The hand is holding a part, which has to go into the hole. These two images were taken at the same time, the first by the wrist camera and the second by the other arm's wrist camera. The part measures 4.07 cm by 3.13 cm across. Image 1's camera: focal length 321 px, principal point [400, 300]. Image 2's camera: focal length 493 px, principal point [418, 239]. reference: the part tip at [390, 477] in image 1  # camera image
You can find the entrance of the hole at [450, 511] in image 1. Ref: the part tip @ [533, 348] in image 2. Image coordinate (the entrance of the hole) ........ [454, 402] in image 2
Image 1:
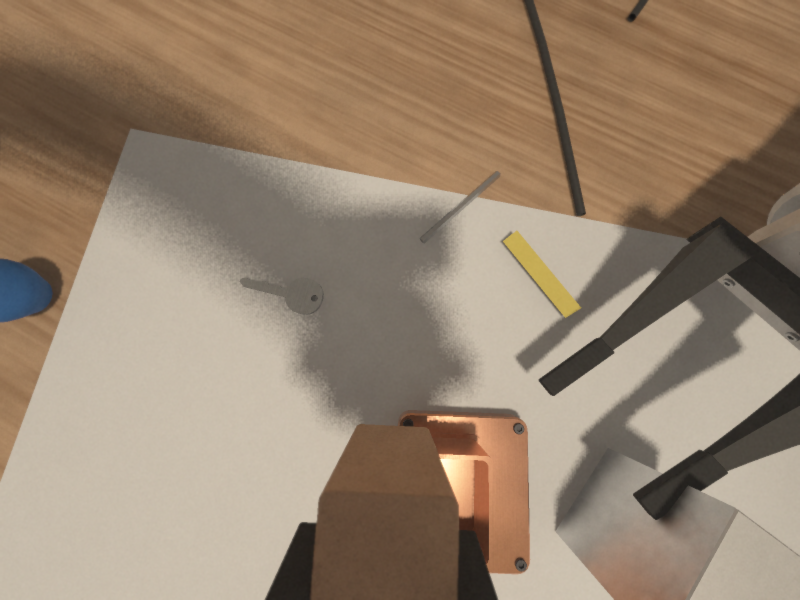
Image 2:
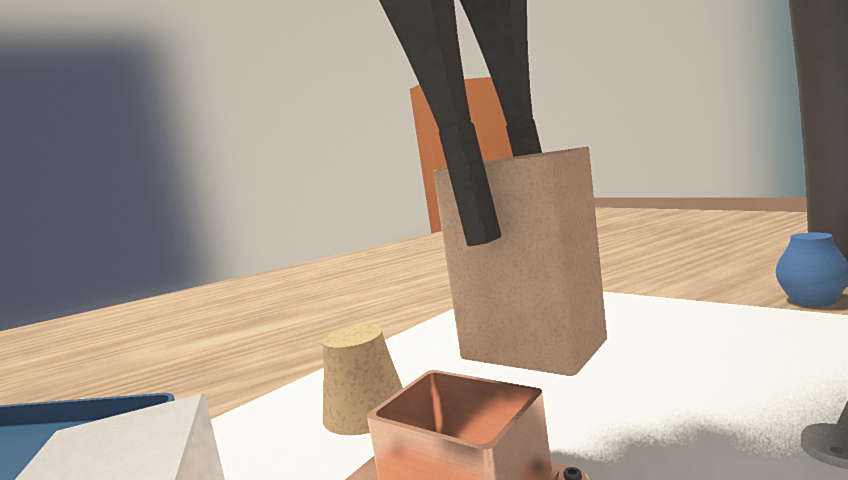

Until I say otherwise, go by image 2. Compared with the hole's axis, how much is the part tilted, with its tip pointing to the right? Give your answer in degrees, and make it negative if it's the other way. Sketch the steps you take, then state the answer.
Tip at [533, 348]
50 mm back along its center line: [515, 201]
If it were straight, that would be at [515, 201]
The difference has a component of 0.0 px to the right
At about 3.17 px/mm, that's 0.0 / 3.17 = 0.0 mm
Its rear end leans asin(0.0 / 50) = 0° that way
Answer: 0
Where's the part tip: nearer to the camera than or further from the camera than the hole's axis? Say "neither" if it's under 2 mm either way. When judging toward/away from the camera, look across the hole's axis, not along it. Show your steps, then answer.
Image 2: tip at [533, 348], hole at [454, 402]
Image 1: tip at [390, 477], hole at [450, 511]
Let g be the gap along the axis, d the offset away from image 2's camera, and s the offset to the right in image 2
s ≈ 27.8 mm
In image 2 it looks 13.6 mm out along the axis: 0.89 g + 0.46 d - 0.04 s = 13.6
In image 1 it looks -19.2 mm across the axis (right is positive): -0.98 d - 0.19 s = -19.2
Solving: g = 9.2 mm, d = 14.2 mm
Answer: further
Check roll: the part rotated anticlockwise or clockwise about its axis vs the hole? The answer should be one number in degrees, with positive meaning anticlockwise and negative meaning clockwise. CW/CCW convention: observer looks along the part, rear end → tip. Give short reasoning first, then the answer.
Across its tip, its midline runs from [481, 341] to [593, 356]
Matched to the hole, that would run from [481, 341] to [594, 355]
So it's rolled about 1° clockwise
Answer: -1
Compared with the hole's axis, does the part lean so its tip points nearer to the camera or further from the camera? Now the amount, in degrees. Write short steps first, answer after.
If it were straight, the part would be seen about 67° from end-on
It's seen about 67° from end-on
Its rear end leans 67 - 67 = 0°
Answer: 0°
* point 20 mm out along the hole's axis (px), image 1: [459, 538]
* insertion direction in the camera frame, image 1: [-0.01, 0.15, 0.99]
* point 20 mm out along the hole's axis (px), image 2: [445, 343]
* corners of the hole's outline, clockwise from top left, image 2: [371, 414], [431, 371], [537, 390], [486, 446]
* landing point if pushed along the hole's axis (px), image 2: [536, 374]
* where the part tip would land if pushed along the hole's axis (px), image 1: [390, 468]
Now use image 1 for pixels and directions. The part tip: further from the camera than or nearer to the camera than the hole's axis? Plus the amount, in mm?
nearer, 21.2 mm
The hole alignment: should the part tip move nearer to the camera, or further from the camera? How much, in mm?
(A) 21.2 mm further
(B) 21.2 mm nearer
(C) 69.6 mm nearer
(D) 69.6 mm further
A
